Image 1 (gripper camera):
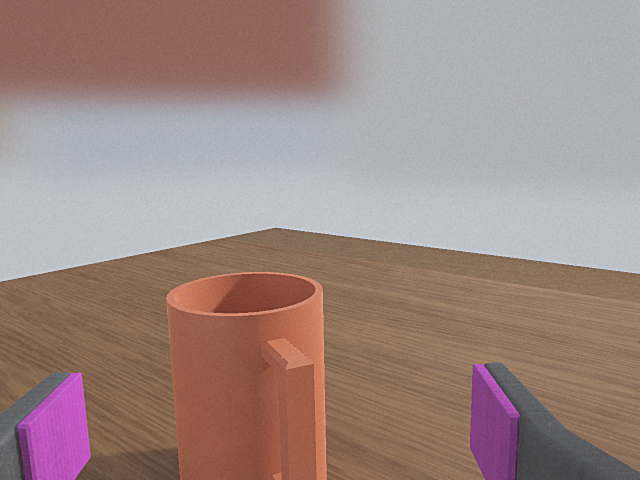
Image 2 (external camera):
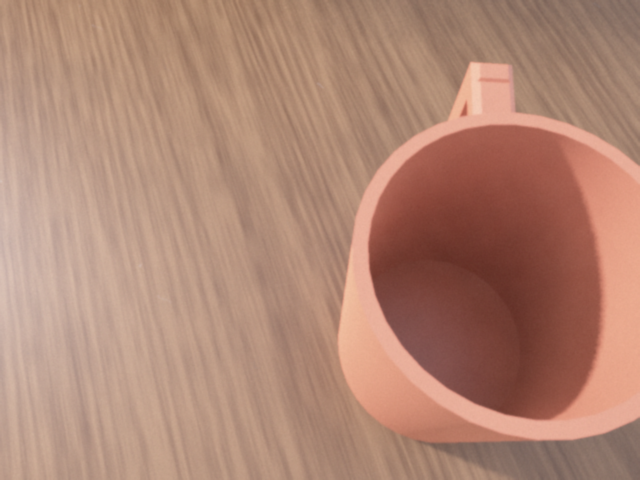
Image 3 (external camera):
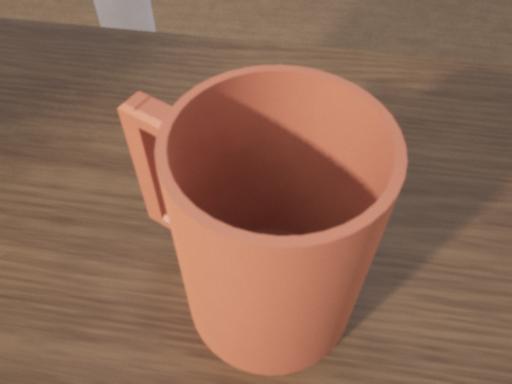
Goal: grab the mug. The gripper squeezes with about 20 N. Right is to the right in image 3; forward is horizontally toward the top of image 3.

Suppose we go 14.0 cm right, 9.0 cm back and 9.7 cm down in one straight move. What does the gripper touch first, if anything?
The mug
